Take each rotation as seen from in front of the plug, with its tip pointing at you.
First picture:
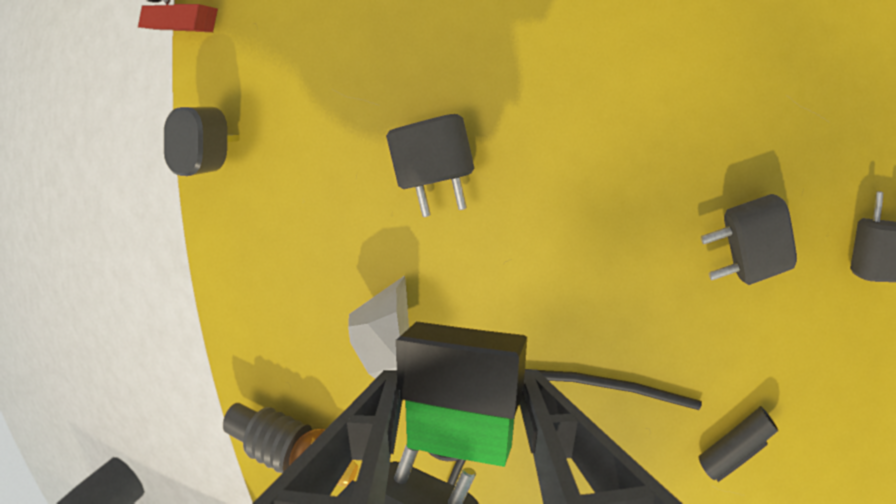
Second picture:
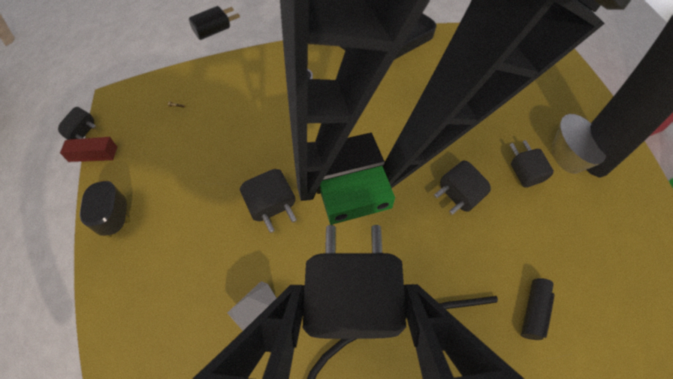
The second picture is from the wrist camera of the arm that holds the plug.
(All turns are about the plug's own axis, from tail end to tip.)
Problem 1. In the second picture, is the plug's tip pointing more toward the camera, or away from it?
away
